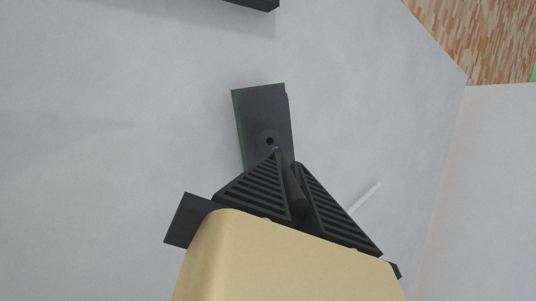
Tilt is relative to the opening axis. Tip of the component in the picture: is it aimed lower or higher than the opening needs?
higher

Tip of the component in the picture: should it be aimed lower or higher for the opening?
lower

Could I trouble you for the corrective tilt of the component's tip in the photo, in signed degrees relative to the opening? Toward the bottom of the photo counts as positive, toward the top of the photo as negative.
+8°

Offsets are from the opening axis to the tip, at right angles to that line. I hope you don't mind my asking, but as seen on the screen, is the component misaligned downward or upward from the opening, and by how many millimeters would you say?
Downward, 1.5 mm

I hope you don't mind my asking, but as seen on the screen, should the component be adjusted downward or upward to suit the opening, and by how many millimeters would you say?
Upward, 1.5 mm

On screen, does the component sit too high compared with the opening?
No
